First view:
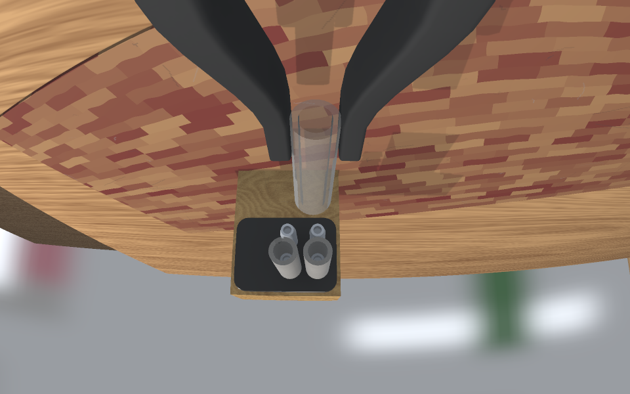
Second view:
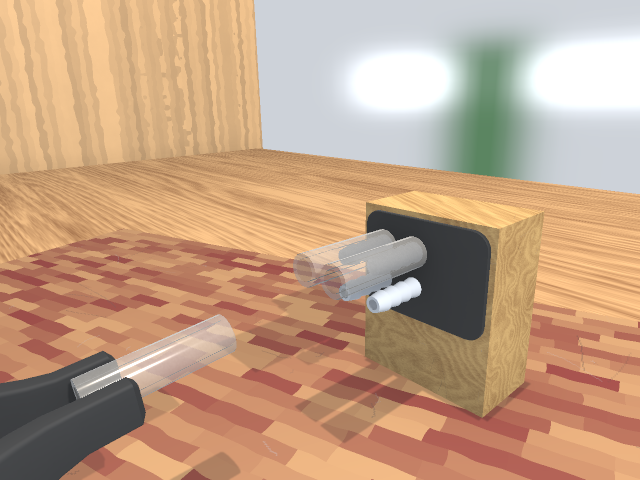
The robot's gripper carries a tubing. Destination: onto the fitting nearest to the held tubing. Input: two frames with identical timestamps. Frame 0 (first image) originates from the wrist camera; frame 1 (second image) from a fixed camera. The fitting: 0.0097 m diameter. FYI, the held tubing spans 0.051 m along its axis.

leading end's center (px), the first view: [312, 198]
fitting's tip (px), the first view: [317, 229]
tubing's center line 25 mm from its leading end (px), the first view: [313, 166]
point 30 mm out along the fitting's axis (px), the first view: [317, 213]
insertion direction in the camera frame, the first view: [0.00, 0.36, 0.93]
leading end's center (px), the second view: [226, 332]
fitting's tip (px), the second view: [344, 293]
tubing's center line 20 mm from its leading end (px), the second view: [175, 356]
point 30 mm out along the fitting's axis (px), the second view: [293, 313]
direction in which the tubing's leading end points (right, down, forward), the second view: [0.76, -0.30, 0.58]
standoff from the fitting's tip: 63.3 mm
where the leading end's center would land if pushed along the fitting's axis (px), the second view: [347, 285]
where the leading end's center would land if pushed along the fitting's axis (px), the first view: [313, 237]

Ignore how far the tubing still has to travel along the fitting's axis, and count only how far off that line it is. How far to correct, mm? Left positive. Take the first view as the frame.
-2.2 mm

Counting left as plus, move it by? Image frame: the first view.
-2.2 mm

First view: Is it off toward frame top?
No

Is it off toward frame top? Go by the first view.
No

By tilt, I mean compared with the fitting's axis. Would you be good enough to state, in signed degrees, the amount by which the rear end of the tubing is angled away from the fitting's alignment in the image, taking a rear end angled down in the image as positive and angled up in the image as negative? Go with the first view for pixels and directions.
-6°

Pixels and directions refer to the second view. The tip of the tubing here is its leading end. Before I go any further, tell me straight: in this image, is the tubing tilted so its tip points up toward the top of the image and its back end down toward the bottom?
Yes

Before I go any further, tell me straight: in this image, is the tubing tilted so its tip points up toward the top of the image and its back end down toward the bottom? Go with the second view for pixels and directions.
Yes
